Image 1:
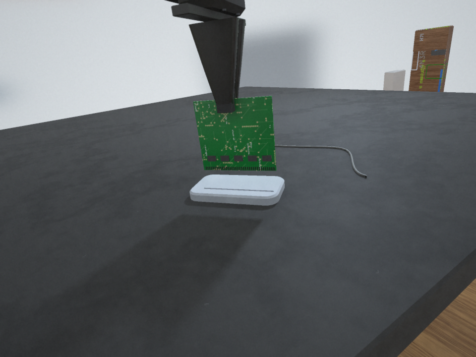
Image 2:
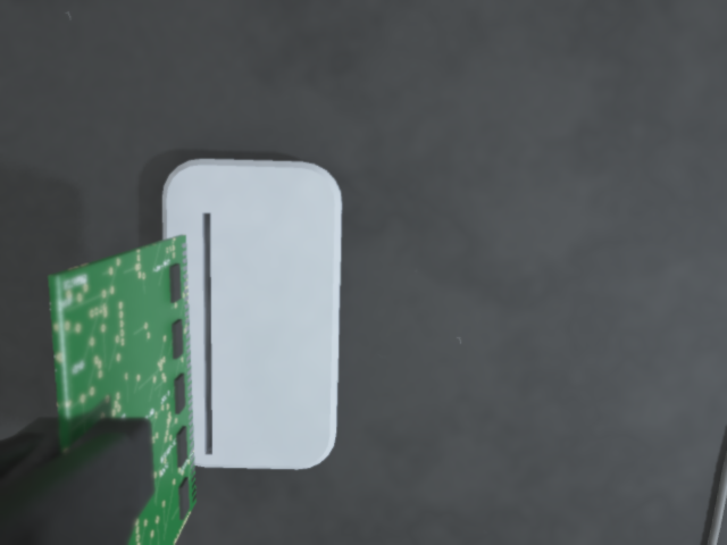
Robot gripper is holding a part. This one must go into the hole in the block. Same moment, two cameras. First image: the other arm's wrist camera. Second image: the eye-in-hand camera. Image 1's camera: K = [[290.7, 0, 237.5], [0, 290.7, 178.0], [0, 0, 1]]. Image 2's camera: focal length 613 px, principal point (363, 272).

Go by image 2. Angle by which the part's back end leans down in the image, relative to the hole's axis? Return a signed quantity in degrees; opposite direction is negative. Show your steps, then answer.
Leading end at (188, 372)
30 mm back along its center line: (151, 414)
If it were straight, that would be at (151, 414)
The difference has a component of 0.0 px up in the image
At about 4.31 px/mm, that's 0.0 / 4.31 = 0.0 mm
Its back end leans asin(0.0 / 30) = 0° that way
=> 0

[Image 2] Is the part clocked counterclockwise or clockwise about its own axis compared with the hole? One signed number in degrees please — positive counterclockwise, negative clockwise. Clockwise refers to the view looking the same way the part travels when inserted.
+1

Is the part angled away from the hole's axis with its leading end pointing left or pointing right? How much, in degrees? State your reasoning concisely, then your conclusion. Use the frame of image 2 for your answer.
Leading end at (188, 372)
30 mm back along its center line: (151, 414)
If it were straight, that would be at (151, 414)
The difference has a component of 0.0 px right
At about 4.52 px/mm, that's 0.0 / 4.52 = 0.0 mm
Its back end leans asin(0.0 / 30) = 0° that way
=> 0°

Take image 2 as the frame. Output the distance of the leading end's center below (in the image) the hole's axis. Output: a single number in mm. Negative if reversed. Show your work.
Leading end at (188, 372), hole at (207, 337)
Gap along the axis ≈ 21.4 mm
Pushed straight in, it lands at (207, 350)
Its miss has a component of 13.1 px down in the image
Scale that way ≈ 3.19 px/mm
Offset = 13.1 / 3.19 = 4.1 mm
=> +4.1

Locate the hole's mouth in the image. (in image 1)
(237, 189)

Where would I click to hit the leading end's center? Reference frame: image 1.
(239, 170)

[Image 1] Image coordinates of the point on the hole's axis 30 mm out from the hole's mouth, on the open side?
(234, 162)

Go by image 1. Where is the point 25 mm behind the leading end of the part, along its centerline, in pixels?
(236, 145)

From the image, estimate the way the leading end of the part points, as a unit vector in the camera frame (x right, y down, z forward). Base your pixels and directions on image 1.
[0.11, 0.92, 0.38]

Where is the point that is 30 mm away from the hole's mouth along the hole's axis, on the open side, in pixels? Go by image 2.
(178, 367)

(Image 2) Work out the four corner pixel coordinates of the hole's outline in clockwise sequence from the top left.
(202, 215), (210, 215), (212, 452), (204, 451)

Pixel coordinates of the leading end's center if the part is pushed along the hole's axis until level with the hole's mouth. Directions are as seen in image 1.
(241, 189)
